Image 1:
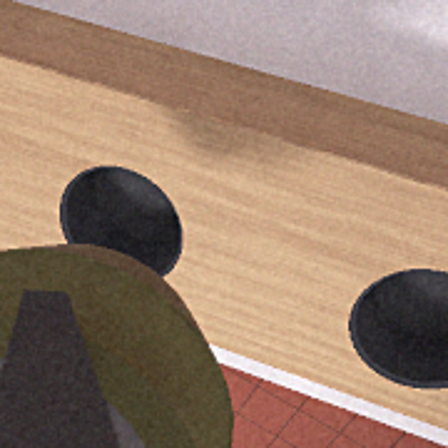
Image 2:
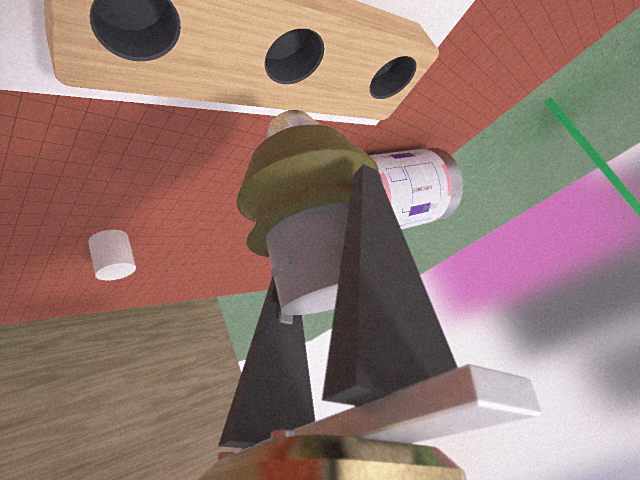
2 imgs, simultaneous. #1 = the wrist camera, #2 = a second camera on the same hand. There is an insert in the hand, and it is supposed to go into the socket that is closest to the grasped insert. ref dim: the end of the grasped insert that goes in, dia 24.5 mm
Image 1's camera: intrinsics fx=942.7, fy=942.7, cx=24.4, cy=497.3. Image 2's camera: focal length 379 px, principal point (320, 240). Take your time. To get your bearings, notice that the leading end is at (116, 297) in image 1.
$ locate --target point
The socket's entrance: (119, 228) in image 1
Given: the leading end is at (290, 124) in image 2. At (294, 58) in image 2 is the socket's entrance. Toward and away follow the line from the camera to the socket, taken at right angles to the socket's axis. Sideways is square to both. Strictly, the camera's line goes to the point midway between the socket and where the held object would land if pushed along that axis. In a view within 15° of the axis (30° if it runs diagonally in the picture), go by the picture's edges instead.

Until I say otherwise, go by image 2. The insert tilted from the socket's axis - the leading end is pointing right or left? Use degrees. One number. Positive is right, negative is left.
9
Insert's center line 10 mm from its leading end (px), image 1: (100, 327)
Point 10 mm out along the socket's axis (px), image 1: (100, 254)
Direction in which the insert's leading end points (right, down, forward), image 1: [0.34, -0.67, 0.66]
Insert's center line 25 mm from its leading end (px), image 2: (304, 175)
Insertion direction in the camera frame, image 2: [-0.39, -0.85, 0.35]
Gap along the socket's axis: 31.6 mm
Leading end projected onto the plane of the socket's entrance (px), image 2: (264, 71)
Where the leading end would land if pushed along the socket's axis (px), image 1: (178, 208)
